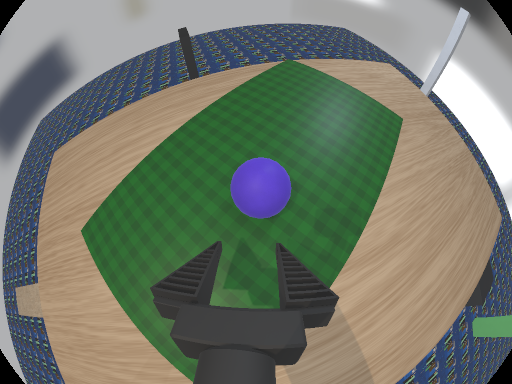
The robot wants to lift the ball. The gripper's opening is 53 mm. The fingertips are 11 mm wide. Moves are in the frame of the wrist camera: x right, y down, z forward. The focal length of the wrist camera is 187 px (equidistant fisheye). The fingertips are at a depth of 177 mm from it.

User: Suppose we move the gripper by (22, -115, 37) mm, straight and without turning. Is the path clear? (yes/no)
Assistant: no

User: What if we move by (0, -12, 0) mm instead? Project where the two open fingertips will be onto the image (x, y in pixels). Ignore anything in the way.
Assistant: (221, 233) and (276, 235)

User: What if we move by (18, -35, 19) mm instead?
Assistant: (240, 209) and (290, 210)
